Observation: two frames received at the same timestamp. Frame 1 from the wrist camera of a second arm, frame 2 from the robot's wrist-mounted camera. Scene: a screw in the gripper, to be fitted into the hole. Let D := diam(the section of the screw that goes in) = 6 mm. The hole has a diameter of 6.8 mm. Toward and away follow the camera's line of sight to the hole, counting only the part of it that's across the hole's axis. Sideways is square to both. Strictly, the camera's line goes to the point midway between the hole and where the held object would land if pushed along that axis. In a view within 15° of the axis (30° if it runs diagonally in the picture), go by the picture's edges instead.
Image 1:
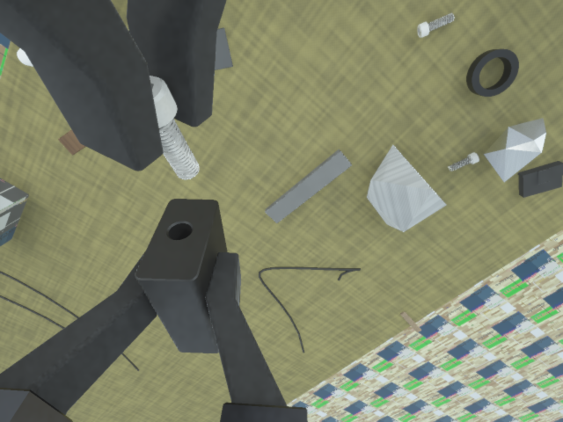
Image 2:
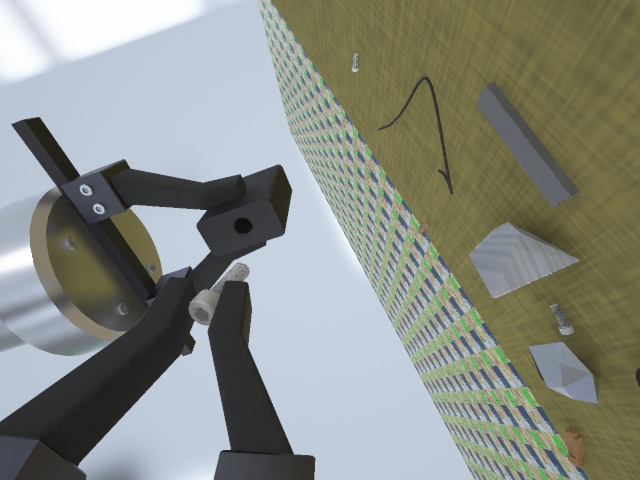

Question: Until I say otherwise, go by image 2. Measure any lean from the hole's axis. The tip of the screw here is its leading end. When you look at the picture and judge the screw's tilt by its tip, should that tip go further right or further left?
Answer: The tip should go further left.
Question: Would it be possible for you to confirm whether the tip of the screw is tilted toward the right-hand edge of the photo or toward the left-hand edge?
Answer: It is tilted toward the right-hand edge.
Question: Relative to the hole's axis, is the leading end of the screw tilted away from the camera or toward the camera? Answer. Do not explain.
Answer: Toward
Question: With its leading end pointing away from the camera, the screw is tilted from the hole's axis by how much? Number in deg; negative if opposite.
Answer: -8
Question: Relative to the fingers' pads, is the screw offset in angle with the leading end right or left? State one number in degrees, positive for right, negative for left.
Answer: 15
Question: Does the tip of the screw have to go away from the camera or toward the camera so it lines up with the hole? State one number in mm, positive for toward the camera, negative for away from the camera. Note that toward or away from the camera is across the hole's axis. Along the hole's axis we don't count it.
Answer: 4.1
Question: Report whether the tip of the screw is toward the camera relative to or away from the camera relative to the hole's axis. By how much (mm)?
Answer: Away, 4.1 mm
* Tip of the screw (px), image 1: (188, 170)
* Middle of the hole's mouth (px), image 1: (179, 230)
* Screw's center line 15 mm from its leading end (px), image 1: (161, 126)
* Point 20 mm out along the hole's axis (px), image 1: (161, 176)
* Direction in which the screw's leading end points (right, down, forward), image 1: [0.09, 0.49, 0.87]
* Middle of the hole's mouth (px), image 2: (242, 226)
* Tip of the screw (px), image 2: (242, 269)
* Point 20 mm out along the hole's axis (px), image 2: (231, 252)
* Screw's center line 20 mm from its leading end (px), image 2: (208, 305)
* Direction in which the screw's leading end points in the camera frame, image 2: [0.29, -0.46, 0.84]
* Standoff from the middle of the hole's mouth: 21.2 mm
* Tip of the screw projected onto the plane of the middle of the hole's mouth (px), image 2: (252, 240)
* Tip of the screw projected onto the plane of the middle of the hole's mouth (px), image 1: (203, 228)
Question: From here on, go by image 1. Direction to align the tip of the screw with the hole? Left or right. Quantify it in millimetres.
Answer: Left, 6.6 mm
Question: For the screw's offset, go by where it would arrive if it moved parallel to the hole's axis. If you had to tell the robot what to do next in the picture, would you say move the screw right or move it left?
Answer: I'd say move it left.
